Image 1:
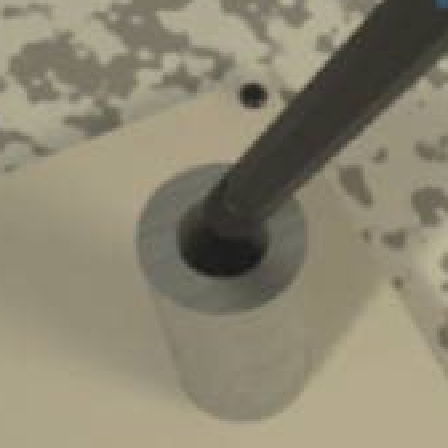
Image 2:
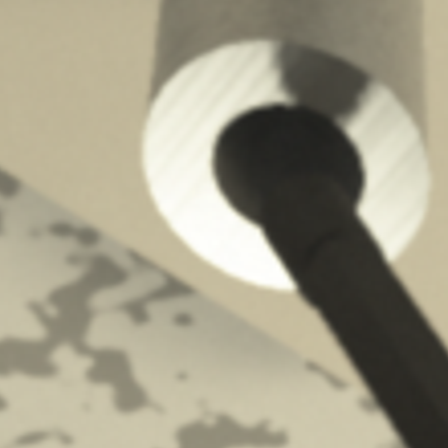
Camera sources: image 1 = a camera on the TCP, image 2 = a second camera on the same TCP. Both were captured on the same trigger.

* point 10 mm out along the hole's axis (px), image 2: (287,233)
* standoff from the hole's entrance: 8 mm
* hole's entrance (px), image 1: (223,236)
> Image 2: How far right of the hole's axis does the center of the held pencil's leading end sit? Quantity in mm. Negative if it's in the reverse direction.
1
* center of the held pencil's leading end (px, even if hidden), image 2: (301,211)
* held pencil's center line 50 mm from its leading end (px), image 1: (349,93)
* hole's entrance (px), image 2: (289,172)
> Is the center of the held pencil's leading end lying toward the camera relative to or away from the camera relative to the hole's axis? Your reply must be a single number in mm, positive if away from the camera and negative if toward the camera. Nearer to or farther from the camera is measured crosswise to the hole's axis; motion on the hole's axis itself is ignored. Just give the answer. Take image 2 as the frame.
-1
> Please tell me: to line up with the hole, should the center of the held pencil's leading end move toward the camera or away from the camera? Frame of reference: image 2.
away
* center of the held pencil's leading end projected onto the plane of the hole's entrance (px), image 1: (233,235)
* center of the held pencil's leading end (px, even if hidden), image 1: (230,213)
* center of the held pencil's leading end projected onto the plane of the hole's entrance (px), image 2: (302,163)
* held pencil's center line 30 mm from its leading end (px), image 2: (425,396)
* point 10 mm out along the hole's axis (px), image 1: (218,209)
